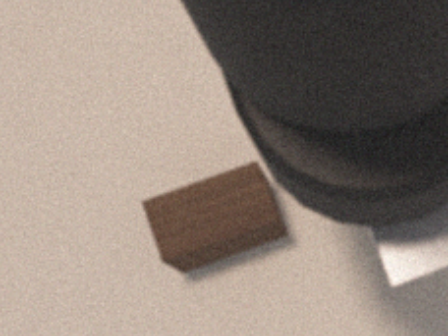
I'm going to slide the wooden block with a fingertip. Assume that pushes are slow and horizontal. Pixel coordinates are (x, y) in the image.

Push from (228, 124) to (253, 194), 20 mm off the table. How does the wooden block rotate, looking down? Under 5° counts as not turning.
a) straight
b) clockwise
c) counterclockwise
b

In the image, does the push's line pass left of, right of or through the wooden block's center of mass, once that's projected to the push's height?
Right of it

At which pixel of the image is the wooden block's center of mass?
(218, 219)

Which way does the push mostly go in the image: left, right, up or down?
down
